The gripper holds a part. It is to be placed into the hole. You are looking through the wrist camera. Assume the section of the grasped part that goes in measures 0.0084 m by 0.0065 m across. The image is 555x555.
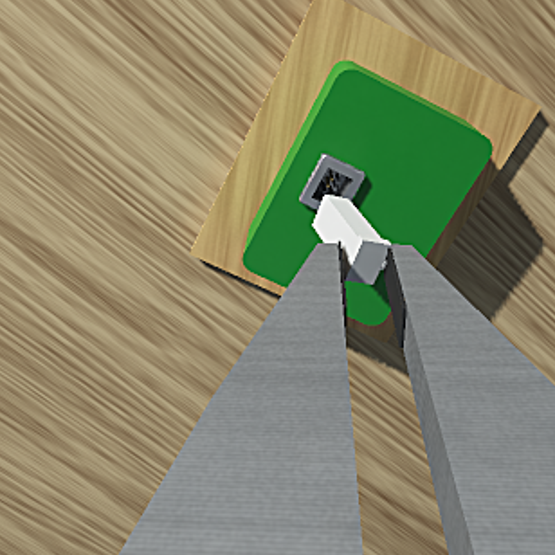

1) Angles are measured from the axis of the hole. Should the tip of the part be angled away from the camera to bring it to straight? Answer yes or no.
yes
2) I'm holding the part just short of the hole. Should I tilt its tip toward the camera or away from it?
Away from the camera.
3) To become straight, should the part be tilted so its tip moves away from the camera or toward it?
It should be tilted so its tip moves away from the camera.
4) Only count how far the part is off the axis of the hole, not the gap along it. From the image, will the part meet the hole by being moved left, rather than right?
No
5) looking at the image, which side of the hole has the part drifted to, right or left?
left
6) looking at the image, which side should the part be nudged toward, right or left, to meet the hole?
right
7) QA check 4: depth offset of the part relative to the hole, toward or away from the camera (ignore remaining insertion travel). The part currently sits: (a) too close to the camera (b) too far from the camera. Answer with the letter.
b
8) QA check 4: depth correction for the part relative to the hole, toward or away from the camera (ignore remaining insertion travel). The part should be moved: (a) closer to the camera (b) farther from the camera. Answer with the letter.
a
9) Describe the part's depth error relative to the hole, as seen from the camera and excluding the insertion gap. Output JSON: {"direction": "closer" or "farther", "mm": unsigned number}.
{"direction": "farther", "mm": 1.9}
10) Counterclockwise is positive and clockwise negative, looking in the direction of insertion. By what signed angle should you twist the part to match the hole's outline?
-7°
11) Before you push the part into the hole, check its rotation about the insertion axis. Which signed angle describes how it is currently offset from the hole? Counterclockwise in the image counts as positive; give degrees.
+7°
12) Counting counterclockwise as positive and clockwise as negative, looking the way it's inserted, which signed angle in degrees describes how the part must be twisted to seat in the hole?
-7°
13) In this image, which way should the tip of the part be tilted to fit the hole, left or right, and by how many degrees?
Right, 17 degrees
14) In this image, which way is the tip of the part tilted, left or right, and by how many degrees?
Left, 17 degrees
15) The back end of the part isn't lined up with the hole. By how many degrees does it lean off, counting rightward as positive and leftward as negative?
+17°
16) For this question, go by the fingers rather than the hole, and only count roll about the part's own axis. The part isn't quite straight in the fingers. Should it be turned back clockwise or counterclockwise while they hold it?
It should be turned back counterclockwise, 21 degrees.
